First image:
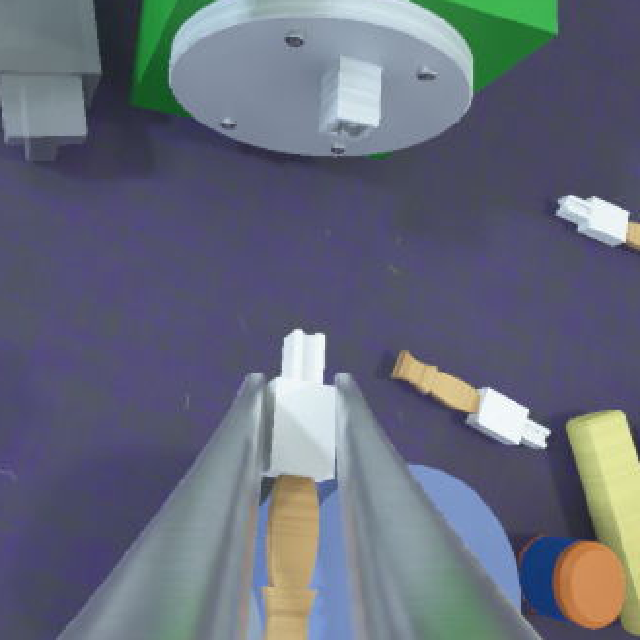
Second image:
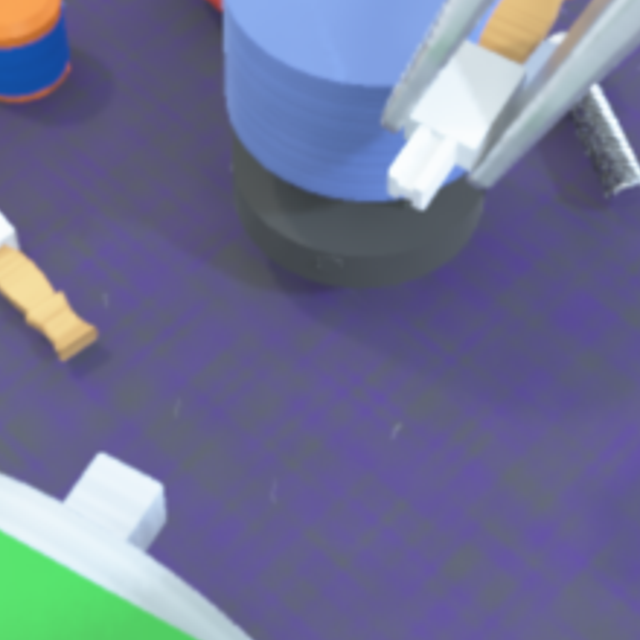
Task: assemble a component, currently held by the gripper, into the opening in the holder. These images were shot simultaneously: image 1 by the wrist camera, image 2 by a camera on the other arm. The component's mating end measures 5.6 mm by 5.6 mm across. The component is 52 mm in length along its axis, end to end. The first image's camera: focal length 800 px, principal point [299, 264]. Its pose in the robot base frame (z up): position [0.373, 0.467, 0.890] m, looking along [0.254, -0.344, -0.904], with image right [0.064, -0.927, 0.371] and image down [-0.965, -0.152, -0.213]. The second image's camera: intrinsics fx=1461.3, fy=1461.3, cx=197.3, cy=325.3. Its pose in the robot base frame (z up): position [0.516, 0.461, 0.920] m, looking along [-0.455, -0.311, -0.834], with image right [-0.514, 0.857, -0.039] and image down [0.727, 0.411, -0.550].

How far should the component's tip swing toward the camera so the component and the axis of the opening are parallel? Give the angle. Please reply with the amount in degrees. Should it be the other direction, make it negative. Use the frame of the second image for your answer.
9

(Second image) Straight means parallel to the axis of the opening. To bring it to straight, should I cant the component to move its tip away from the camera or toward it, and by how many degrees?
Tip toward the camera, 9°

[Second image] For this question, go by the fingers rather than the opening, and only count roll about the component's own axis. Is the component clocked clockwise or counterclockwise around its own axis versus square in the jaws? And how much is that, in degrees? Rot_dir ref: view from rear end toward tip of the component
Unclear from this view: somewhere between 30° clockwise and 4° counterclockwise. I'd look again from closer, or from another side.

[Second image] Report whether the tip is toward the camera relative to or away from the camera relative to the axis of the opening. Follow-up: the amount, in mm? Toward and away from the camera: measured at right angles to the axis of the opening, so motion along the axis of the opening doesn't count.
21.4 mm toward

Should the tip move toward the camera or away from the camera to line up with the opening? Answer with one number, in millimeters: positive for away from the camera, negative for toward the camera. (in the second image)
21.4

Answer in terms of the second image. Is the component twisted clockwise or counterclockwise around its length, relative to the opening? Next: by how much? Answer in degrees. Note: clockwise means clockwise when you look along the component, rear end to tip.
Can't tell exactly from this view: probably between 20° clockwise and 14° counterclockwise. I'd look again from closer, or from another side.
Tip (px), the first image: [304, 336]
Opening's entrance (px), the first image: [348, 130]
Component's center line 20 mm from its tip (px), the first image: [297, 450]
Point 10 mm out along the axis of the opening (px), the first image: [346, 173]
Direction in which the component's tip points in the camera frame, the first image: [0.06, -0.91, 0.40]
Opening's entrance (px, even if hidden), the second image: [134, 484]
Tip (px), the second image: [405, 192]
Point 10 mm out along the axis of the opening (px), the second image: [173, 428]
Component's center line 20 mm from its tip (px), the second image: [476, 86]
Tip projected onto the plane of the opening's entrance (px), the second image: [223, 469]
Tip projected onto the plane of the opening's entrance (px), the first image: [320, 80]
